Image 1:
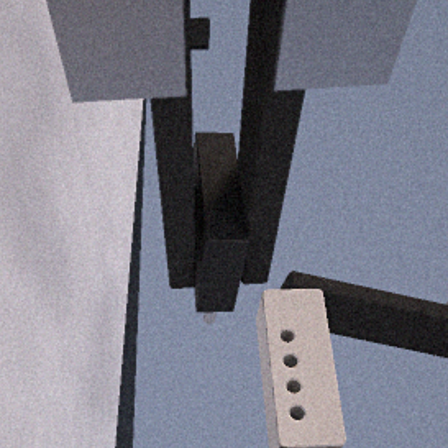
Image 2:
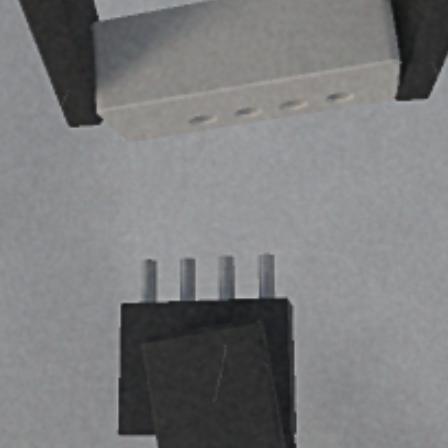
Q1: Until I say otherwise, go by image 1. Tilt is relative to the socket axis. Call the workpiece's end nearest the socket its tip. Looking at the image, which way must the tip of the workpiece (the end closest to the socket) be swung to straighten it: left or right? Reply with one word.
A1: right

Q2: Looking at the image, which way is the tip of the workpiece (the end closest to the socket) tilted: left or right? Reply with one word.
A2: left

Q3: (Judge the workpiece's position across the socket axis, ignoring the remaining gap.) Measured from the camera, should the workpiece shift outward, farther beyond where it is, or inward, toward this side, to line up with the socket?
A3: Inward

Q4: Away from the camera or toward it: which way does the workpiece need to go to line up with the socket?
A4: toward

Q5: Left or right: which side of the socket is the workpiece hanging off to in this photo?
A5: left

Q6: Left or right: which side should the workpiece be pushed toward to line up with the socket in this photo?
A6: right

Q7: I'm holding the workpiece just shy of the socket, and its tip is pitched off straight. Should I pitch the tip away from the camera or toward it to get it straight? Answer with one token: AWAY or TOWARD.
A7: AWAY

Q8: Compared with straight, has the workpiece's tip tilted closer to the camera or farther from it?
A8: Closer to the camera.
